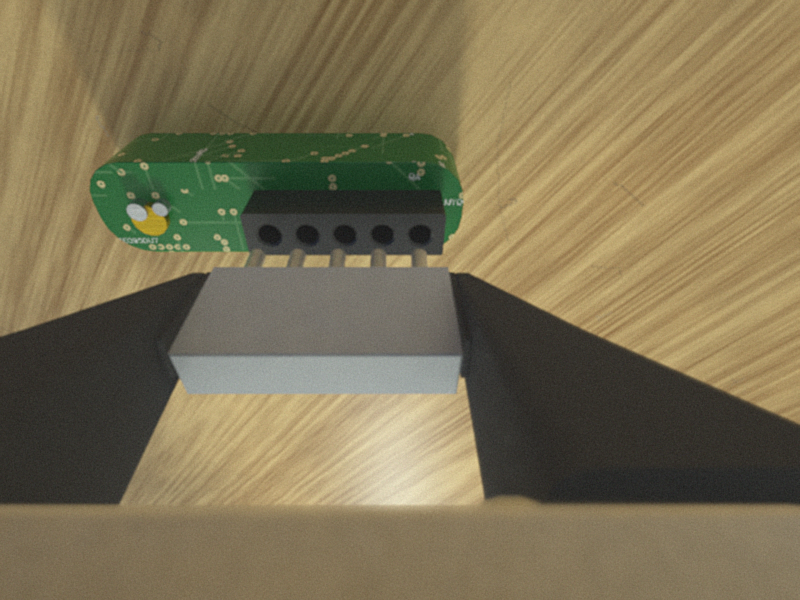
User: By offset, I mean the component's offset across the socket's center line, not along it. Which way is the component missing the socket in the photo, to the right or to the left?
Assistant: It's missing it to the left.
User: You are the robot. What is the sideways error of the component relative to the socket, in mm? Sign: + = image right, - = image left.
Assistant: -0.6 mm
